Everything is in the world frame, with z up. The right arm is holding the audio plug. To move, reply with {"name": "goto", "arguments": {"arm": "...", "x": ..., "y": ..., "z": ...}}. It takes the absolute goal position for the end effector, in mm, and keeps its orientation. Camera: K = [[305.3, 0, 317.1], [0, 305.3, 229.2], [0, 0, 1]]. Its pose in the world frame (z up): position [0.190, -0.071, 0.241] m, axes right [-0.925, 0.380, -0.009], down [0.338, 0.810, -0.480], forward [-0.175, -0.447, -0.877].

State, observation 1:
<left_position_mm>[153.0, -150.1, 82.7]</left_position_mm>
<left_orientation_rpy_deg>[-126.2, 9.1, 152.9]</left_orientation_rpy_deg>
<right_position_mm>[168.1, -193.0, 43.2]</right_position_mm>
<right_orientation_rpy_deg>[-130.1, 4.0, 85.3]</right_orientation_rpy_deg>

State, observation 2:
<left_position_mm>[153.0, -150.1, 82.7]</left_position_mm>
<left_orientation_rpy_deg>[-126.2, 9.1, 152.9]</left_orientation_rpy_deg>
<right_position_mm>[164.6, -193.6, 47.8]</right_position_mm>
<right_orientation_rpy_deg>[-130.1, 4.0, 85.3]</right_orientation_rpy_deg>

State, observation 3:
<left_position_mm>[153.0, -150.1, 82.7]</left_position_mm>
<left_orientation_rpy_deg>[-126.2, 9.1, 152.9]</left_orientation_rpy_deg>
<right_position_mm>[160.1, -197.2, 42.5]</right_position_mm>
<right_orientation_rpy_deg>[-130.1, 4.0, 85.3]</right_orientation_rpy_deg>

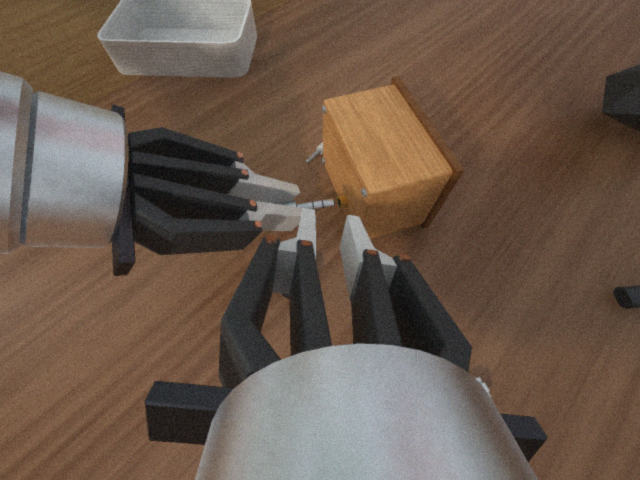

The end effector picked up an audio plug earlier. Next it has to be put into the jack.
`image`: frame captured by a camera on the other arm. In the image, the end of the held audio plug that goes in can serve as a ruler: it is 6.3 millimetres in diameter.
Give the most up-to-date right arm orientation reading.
[-130.1, 4.0, 85.3]
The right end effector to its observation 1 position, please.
{"name": "goto", "arguments": {"arm": "right", "x": 168.1, "y": -193.0, "z": 43.2}}
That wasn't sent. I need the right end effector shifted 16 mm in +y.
{"name": "goto", "arguments": {"arm": "right", "x": 160.1, "y": -181.2, "z": 42.5}}
